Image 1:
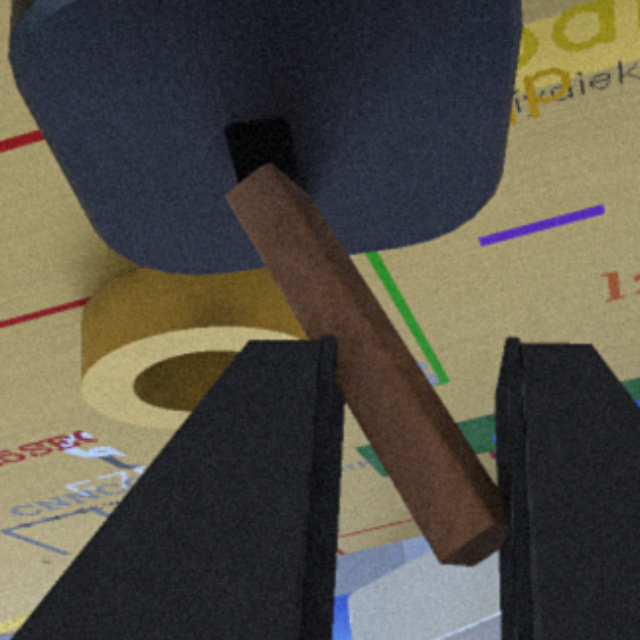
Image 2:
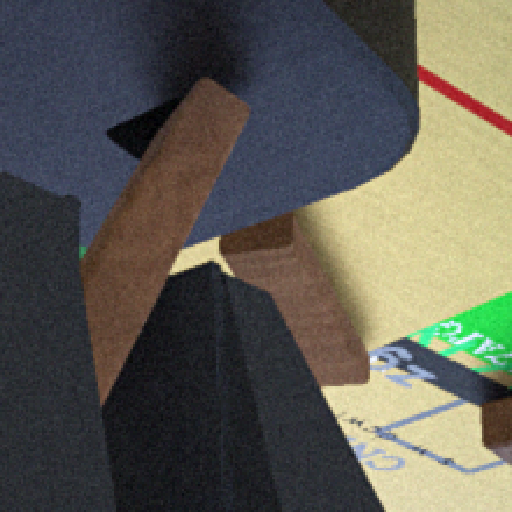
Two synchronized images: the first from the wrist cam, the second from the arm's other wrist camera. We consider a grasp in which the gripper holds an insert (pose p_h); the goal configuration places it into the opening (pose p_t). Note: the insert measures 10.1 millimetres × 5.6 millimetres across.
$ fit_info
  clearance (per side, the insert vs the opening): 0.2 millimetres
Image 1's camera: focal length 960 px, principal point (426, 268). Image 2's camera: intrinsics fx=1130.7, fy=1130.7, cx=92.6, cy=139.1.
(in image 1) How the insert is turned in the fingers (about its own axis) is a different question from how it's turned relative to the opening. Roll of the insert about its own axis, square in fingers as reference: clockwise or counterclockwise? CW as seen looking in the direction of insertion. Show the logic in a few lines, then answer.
Across its leading end, its midline runs from (249, 215) to (293, 181)
Square in the fingers, that would run from (245, 210) to (296, 187)
So it's rolled about 23° counterclockwise
Answer: Counterclockwise
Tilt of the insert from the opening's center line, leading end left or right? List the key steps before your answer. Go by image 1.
Leading end at (271, 198)
30 mm back along its center line: (423, 447)
If it were straight, that would be at (304, 491)
The difference has a component of 123.5 px right
At about 11.84 px/mm, that's 123.5 / 11.84 = 10.4 mm
Its tail end leans asin(10.4 / 30) = 20° that way, so its leading end points left
Answer: Left
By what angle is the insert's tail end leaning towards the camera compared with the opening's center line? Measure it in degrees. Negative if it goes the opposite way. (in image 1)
2
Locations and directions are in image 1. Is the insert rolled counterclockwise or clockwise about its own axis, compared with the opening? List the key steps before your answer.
Across its leading end, its midline runs from (249, 215) to (293, 181)
Matched to the opening, that would run from (245, 210) to (296, 186)
So it's rolled about 23° counterclockwise
Answer: Counterclockwise
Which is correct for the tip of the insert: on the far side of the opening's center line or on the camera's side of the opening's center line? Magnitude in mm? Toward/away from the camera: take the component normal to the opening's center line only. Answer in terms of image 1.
Far side, 5.0 mm
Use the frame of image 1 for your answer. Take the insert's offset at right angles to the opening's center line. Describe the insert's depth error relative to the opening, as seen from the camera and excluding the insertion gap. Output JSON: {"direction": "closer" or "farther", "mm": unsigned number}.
{"direction": "farther", "mm": 5.0}
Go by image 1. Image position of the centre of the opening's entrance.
(263, 155)
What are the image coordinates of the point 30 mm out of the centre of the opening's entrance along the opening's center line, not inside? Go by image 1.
(296, 453)
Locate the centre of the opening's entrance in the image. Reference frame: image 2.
(161, 130)
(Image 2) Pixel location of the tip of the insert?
(201, 125)
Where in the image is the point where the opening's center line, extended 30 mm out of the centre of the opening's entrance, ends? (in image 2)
(122, 423)
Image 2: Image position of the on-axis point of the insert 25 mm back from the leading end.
(99, 308)
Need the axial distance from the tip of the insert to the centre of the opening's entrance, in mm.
1.6 mm
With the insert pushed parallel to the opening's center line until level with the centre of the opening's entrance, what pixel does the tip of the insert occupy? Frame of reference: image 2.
(202, 112)
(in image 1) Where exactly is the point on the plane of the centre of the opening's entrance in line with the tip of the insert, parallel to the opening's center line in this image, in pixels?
(269, 185)
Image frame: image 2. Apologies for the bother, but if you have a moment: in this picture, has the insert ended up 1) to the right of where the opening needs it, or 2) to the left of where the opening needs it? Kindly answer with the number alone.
1
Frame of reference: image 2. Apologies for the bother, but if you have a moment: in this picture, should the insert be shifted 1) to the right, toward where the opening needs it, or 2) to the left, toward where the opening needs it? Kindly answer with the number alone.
2
